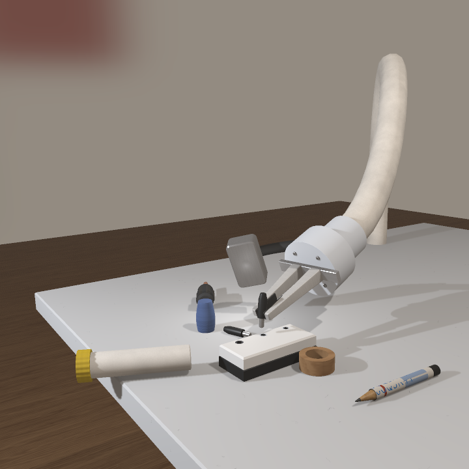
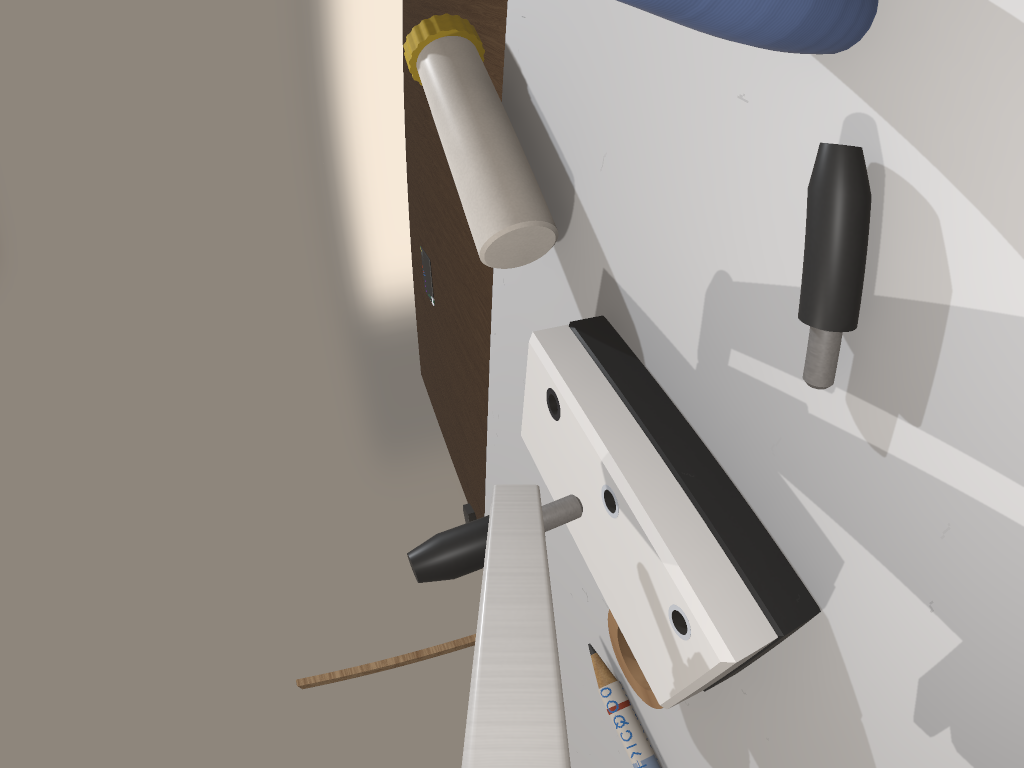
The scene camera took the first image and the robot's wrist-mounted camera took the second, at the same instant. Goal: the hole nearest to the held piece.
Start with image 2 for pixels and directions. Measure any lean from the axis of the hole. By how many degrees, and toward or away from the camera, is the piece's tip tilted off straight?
3 degrees, away from the camera.

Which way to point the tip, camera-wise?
Toward the camera.

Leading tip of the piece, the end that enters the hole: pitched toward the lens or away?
Away

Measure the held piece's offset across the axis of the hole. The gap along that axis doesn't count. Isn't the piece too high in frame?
Yes

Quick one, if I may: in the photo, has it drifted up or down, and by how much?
Up, 1.6 mm

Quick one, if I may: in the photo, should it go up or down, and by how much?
Down, 1.6 mm

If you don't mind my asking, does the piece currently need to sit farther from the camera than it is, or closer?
farther

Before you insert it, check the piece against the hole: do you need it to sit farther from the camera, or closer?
Farther

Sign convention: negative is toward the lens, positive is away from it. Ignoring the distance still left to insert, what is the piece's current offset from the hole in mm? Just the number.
-2.1

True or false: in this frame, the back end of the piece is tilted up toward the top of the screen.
False
